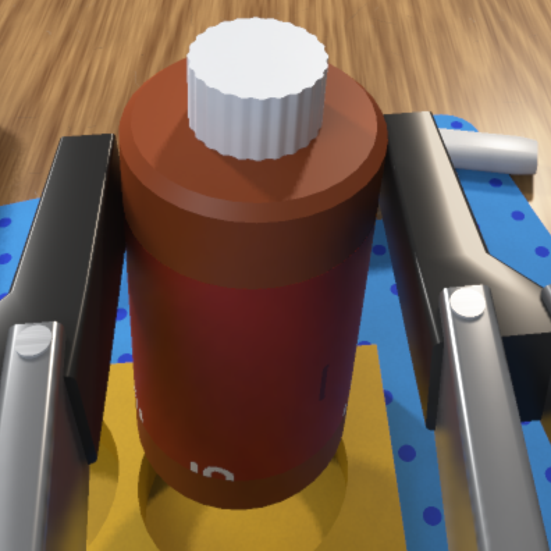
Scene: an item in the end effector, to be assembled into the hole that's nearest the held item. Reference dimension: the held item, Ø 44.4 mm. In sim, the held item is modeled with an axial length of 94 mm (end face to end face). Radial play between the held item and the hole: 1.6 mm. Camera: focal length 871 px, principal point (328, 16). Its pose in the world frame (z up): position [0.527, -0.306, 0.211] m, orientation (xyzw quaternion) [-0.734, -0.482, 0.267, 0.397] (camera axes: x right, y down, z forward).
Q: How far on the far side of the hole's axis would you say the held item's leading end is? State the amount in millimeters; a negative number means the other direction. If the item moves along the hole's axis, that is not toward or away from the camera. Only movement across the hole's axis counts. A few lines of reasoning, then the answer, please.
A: Lower end at (242, 410), hole at (243, 470)
Gap along the axis ≈ 21.0 mm
Pushed straight in, it lands at (248, 465)
Its miss has a component of 4.0 px to the far side
Scale that way ≈ 4.23 px/mm
Offset = 4.0 / 4.23 = 0.9 mm
Answer: 0.9
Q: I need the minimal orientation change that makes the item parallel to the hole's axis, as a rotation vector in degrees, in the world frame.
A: [5, -2, 0]
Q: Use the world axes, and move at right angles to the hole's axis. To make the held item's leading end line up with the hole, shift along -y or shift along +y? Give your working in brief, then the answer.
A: Move right ≈ -1.1 mm, along [0.22, 0.98, 0.00]
Move to the far side ≈ -0.9 mm, along [-0.98, 0.22, 0.00]
y: -1.1 × 0.98 + -0.9 × 0.22 = -1.3 mm
Answer: -y
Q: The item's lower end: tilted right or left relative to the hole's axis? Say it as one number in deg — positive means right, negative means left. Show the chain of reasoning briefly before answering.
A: Lower end at (242, 410)
50 mm back along its center line: (249, 248)
If it were straight, that would be at (225, 249)
The difference has a component of 24.1 px right
At about 5.47 px/mm, that's 24.1 / 5.47 = 4.4 mm
Its top leans asin(4.4 / 50) = 5° that way, so its lower end points left
Answer: -5
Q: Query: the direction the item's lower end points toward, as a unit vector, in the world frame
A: [-0.03, -0.08, -1.00]
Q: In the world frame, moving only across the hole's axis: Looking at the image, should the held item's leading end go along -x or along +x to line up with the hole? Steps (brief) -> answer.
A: Move right ≈ -1.1 mm, along [0.22, 0.98, 0.00]
Move to the far side ≈ -0.9 mm, along [-0.98, 0.22, 0.00]
x: -1.1 × 0.22 + -0.9 × -0.98 = 0.6 mm
Answer: +x
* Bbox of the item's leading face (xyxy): [147, 332, 335, 504]
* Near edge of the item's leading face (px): (252, 504)
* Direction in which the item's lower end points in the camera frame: [-0.08, 0.84, 0.54]
